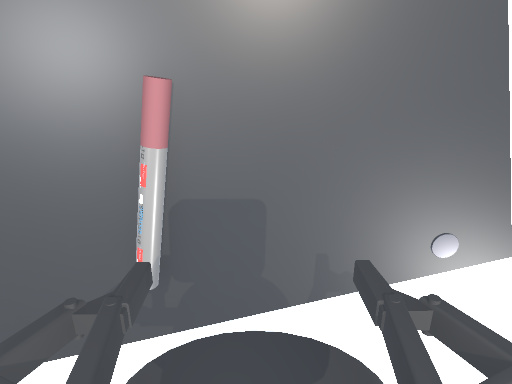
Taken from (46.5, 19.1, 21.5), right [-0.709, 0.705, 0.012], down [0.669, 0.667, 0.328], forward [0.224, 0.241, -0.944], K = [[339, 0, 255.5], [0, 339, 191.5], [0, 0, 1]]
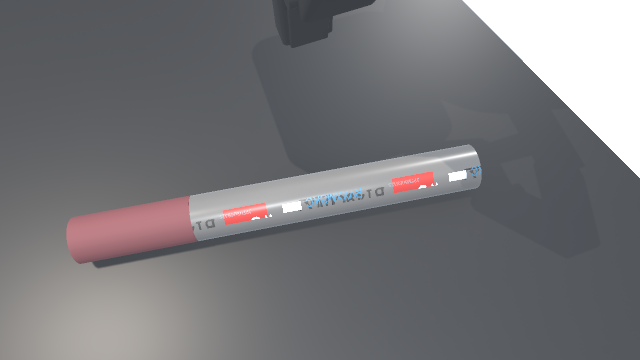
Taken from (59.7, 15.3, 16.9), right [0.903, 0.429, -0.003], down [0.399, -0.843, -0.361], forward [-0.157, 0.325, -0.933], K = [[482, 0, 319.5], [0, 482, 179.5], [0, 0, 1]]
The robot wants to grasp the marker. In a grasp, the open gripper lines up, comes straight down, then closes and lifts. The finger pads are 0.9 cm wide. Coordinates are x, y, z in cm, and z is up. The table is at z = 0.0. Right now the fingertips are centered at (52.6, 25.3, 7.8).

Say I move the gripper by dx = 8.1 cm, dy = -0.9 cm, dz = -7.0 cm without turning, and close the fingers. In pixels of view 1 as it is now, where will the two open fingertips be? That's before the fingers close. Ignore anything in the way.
(96, 280) and (229, 279)

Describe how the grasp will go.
It's held firmly, and lifts cleanly.

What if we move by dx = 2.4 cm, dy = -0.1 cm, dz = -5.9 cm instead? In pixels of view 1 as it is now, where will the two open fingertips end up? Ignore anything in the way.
(153, 243) and (298, 242)

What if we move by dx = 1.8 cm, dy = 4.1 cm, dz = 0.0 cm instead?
(193, 344) and (377, 342)

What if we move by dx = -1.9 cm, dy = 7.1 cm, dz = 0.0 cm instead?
(286, 335) and (471, 333)

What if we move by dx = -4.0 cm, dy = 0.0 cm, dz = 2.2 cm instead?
(204, 238) and (451, 236)
